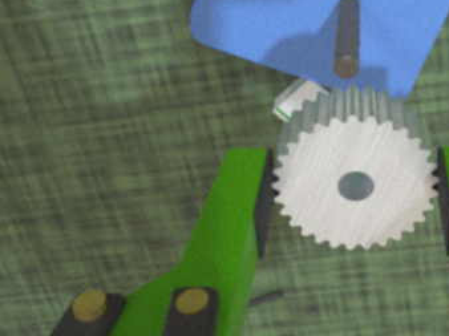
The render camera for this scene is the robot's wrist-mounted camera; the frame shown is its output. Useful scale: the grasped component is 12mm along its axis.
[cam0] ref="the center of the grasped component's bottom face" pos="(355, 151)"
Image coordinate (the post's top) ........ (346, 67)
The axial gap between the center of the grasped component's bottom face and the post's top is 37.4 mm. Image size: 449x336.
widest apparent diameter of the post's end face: 26 px
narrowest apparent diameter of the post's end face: 23 px
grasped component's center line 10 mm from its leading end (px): (355, 179)

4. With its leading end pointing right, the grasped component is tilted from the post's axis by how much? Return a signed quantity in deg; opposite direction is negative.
-1
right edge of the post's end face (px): (359, 68)

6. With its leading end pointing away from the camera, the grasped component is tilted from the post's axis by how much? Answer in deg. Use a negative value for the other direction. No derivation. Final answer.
-1
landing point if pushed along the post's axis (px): (356, 72)

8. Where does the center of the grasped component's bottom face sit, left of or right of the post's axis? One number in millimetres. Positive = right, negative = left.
+3.0
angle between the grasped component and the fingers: 1°
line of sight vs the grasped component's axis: 36°

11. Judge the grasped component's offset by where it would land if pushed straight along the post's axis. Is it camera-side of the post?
No.

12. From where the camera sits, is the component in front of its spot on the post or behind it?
behind
